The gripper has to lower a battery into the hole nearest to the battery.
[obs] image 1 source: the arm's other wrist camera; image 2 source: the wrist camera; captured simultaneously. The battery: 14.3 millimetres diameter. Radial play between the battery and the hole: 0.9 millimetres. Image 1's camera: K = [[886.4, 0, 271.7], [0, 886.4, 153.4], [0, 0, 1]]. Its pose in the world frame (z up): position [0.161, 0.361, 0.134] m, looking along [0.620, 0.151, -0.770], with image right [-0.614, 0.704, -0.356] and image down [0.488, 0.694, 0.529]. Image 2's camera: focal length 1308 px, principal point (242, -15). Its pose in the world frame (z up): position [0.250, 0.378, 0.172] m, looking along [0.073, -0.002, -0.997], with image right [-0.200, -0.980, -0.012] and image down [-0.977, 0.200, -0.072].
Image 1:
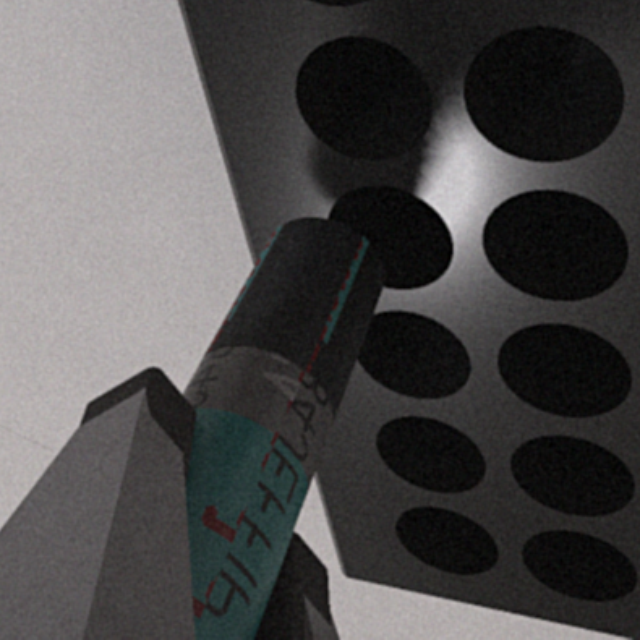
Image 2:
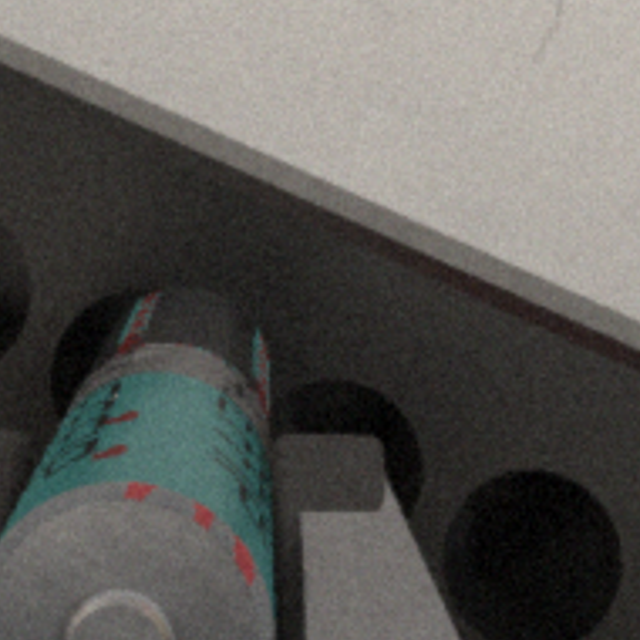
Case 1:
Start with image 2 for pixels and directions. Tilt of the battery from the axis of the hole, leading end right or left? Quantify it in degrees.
0°
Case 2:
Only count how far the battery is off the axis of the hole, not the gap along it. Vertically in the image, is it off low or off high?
High
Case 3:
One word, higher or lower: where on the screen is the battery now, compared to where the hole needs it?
higher
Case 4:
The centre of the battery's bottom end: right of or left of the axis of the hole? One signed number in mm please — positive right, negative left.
5
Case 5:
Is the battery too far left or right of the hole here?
right
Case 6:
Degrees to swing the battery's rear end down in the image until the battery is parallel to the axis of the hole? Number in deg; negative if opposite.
-1
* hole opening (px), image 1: (388, 239)
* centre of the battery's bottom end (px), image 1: (325, 265)
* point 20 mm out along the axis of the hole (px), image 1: (340, 352)
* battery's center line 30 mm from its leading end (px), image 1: (228, 473)
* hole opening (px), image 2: (137, 379)
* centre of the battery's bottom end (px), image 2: (185, 371)
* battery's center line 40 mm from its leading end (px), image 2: (140, 556)
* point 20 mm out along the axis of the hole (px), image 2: (113, 439)
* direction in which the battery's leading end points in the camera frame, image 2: [0.02, 0.05, 1.00]
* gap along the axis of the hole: 10 mm
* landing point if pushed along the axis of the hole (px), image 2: (190, 348)
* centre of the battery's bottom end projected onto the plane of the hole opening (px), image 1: (349, 216)
